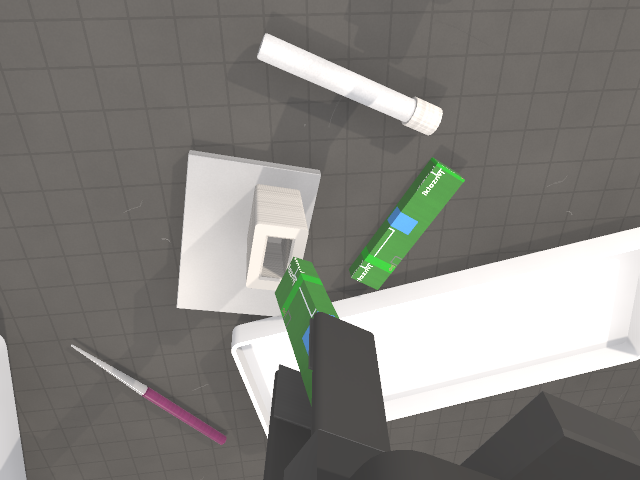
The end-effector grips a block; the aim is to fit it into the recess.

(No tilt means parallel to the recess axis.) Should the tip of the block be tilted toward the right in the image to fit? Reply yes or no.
yes

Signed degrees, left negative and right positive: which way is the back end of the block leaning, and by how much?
+8°

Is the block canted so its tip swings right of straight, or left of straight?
Left

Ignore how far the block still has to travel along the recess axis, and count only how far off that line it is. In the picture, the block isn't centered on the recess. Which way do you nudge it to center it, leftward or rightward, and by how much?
Leftward, 5.9 mm

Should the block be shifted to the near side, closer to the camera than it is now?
Yes

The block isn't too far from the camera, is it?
Yes, it is.

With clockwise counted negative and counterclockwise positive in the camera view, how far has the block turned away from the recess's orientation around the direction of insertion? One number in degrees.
-16°

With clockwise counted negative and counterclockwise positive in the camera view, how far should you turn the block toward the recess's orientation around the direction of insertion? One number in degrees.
+16°

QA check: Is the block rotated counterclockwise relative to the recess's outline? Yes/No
No
